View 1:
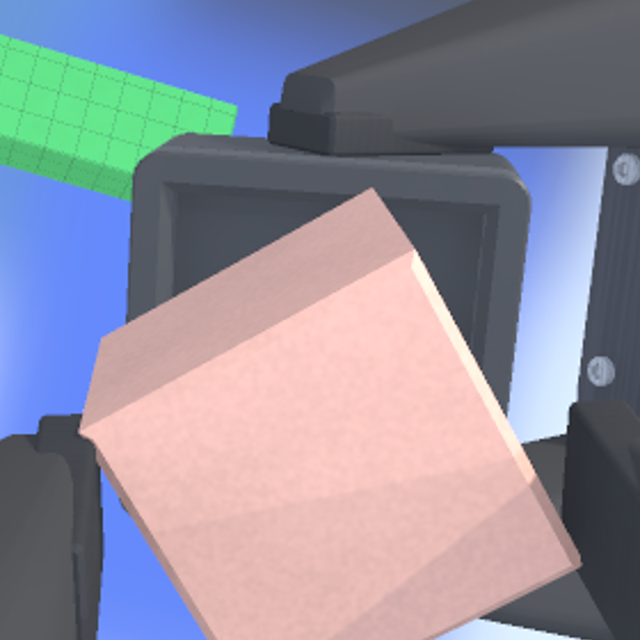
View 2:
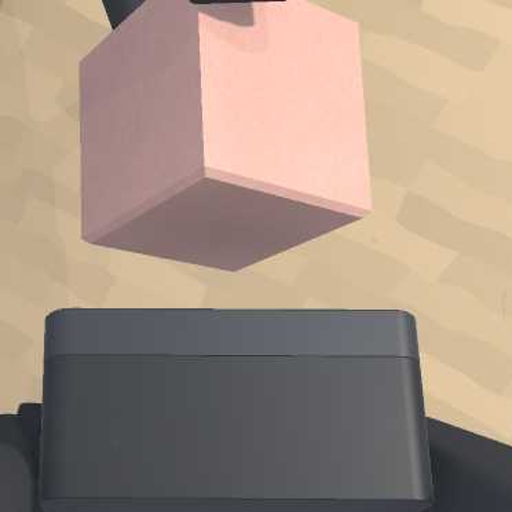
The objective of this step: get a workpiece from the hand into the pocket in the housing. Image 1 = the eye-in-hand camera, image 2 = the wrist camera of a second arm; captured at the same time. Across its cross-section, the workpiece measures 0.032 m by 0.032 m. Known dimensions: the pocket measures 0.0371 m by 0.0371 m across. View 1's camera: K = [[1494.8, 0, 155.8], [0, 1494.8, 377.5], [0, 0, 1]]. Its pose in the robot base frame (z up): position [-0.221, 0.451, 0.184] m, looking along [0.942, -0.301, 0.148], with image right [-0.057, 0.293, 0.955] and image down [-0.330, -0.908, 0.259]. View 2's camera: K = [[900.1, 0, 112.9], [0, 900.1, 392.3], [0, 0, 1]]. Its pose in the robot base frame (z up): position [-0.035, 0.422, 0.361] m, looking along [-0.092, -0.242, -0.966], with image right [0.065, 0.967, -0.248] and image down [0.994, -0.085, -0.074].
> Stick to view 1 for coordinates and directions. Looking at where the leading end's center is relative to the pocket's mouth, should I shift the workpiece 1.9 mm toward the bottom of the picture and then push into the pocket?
Not yet. Swing the workpiece's rear end 7° left, pivoting on its leading end. Roll it 33° clockwise, as seen from its rear end. Then make that move, and guide it straight in.
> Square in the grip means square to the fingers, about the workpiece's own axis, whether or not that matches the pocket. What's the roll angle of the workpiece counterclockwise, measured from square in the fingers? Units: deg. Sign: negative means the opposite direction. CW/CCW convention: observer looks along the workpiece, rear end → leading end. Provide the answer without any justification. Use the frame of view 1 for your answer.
28
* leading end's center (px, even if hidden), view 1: [307, 390]
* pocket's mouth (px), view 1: [315, 356]
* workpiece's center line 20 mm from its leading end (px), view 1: [322, 452]
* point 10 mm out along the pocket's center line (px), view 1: [310, 377]
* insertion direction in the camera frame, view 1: [0.15, -0.25, 0.96]
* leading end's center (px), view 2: [222, 231]
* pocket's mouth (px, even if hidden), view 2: [213, 369]
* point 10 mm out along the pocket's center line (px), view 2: [211, 307]
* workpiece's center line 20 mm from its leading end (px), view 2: [217, 112]
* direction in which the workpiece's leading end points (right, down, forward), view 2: [0.02, 0.98, -0.18]
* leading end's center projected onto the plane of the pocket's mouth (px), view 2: [226, 369]
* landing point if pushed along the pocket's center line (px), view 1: [318, 341]
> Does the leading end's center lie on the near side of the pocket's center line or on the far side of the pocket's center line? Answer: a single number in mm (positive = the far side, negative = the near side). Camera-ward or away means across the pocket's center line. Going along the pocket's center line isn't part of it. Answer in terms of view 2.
0.0
